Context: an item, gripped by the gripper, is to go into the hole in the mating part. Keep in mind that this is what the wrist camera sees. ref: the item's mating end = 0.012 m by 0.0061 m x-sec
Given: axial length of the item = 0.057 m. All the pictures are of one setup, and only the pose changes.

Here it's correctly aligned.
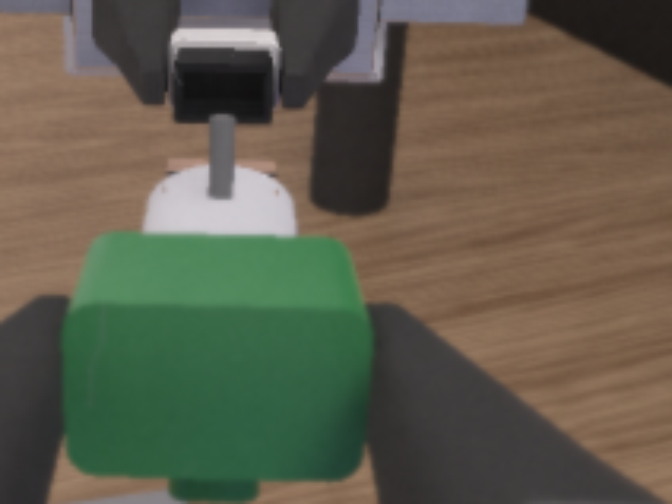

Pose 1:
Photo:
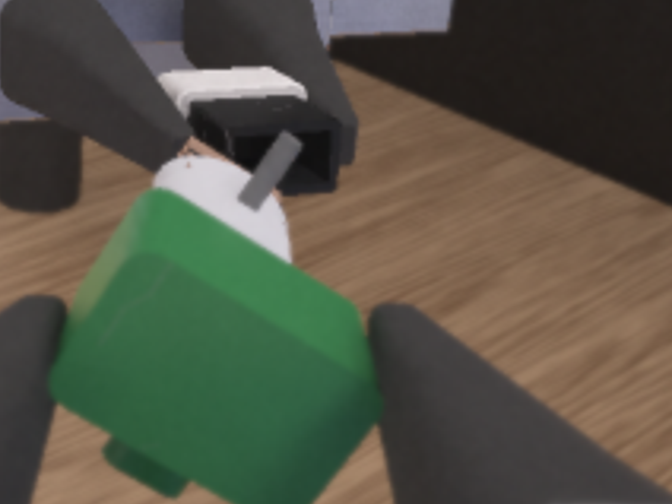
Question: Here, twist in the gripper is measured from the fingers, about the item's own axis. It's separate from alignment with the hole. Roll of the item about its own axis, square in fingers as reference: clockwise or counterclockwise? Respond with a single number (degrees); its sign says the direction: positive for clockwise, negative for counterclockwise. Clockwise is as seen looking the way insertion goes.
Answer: 32

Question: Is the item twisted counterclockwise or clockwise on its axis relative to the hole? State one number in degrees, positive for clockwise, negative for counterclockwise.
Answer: 32

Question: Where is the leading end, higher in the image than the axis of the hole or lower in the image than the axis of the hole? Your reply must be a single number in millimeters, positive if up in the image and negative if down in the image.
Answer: -0.4

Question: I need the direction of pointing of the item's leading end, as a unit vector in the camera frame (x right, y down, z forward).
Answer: [0.01, -0.36, 0.93]

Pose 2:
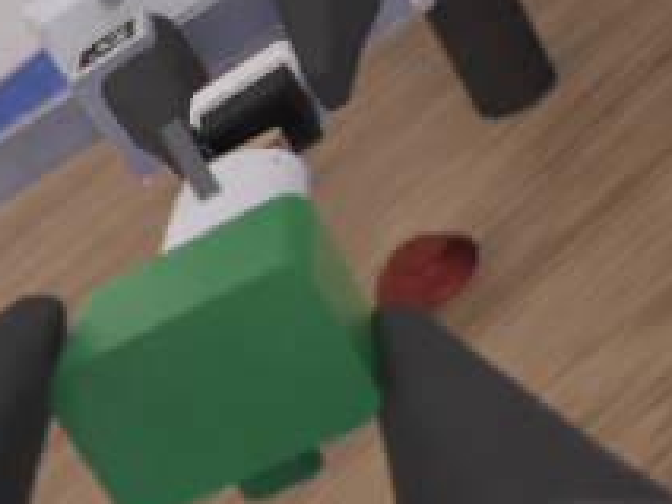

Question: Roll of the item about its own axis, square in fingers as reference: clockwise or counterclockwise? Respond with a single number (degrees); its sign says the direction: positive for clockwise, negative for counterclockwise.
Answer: -31

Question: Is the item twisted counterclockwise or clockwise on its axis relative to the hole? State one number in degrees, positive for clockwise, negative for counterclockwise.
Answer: 3

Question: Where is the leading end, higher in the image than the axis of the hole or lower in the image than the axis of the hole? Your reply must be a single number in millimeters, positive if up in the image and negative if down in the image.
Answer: 3.2

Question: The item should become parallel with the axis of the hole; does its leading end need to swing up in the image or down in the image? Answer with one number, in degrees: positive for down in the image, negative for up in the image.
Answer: 2

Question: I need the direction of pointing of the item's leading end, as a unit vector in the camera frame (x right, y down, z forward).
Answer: [0.07, -0.39, 0.92]

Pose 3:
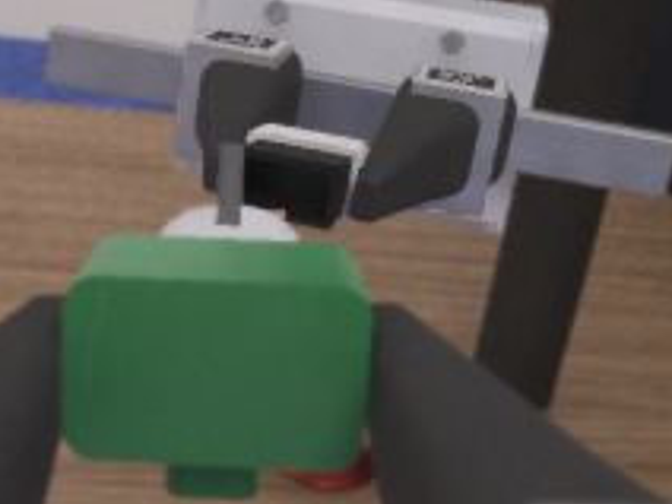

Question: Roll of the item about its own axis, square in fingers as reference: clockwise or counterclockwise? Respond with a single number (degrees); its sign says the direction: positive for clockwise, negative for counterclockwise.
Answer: 1

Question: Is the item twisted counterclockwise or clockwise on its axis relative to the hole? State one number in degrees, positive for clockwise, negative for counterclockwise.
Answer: -7

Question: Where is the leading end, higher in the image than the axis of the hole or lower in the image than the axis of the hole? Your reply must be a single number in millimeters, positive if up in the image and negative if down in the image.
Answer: -1.1

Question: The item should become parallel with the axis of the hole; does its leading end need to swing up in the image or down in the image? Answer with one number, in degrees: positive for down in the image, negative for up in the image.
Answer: 1

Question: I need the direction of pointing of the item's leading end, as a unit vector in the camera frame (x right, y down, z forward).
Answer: [0.04, -0.23, 0.97]

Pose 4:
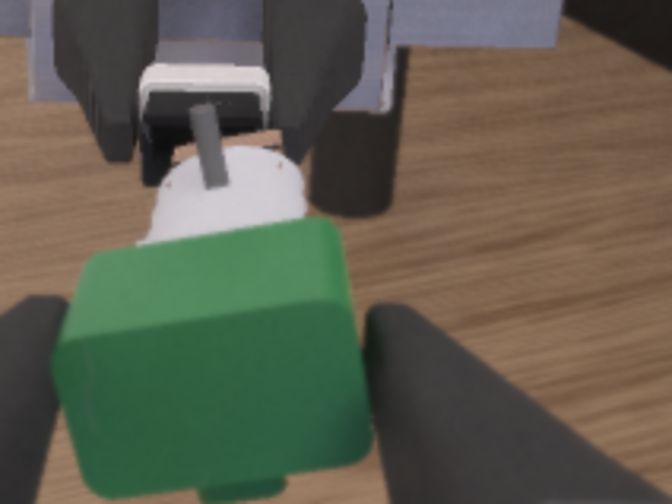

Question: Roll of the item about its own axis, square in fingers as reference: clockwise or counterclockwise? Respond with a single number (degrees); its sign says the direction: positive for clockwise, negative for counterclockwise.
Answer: -12

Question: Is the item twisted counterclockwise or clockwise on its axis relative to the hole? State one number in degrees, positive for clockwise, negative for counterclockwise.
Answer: -12

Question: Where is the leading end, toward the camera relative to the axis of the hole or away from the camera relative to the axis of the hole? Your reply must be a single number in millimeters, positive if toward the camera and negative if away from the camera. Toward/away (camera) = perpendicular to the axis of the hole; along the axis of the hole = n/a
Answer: 3.0

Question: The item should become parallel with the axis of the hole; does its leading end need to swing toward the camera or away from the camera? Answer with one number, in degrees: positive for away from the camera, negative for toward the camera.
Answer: 3

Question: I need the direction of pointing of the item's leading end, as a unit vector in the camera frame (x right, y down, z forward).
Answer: [0.04, -0.41, 0.91]

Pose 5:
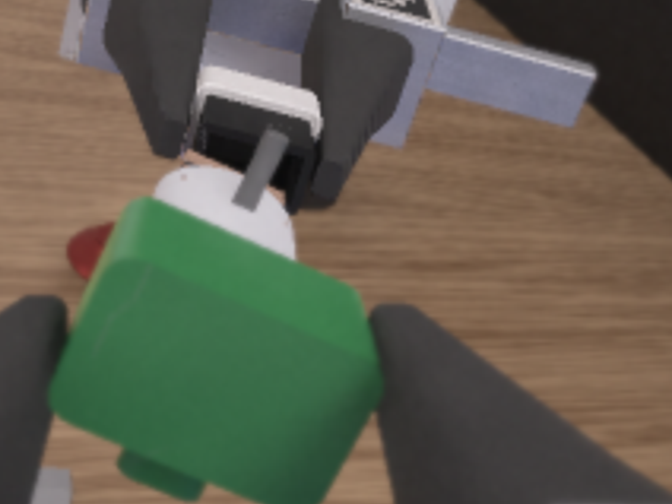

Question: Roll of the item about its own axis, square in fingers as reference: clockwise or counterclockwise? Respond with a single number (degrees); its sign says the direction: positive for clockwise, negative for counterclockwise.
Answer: 24

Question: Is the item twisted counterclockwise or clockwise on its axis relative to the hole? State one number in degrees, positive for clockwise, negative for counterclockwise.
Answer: 10

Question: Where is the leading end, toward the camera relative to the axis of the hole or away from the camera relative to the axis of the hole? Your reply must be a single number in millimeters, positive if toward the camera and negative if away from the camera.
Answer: 2.8

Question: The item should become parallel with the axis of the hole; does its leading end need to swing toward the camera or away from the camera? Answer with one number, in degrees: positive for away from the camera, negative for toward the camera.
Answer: -4

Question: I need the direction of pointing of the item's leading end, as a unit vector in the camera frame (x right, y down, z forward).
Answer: [0.02, -0.34, 0.94]

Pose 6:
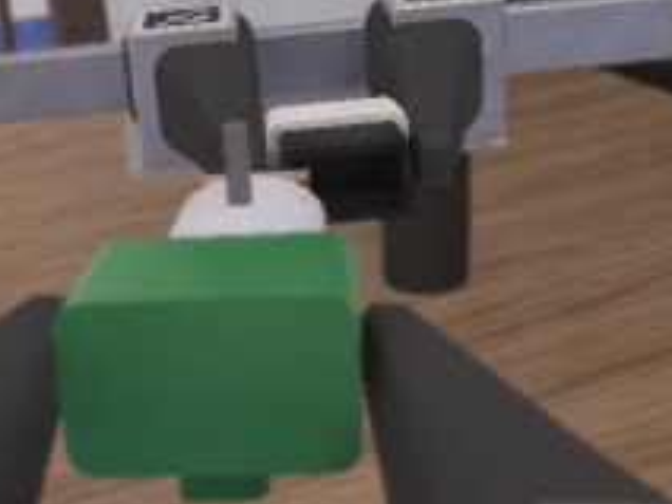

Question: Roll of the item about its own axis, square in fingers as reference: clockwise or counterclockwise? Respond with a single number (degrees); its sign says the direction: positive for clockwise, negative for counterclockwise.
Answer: -5

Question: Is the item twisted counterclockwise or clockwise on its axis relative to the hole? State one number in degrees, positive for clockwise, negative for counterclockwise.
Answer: 2

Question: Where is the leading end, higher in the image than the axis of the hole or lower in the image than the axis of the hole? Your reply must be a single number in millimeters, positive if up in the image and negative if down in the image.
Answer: -0.9

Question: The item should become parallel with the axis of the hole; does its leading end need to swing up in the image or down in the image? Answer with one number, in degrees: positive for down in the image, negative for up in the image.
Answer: 2

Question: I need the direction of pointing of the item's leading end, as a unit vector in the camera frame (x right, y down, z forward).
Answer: [0.10, -0.32, 0.94]

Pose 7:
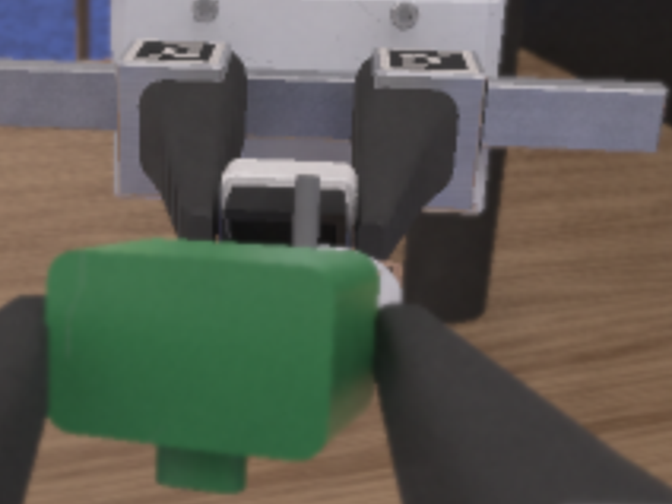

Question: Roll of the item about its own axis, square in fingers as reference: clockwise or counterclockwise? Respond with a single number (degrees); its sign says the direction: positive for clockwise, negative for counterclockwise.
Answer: 1

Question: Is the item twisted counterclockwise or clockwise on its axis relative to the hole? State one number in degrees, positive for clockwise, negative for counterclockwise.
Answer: -2

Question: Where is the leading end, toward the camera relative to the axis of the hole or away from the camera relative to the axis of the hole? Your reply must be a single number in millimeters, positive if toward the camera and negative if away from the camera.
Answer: -2.2

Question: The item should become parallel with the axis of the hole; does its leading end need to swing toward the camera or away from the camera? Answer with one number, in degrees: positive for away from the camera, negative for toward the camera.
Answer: -11

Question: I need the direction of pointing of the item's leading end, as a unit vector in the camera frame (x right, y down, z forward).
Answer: [0.33, -0.09, 0.94]
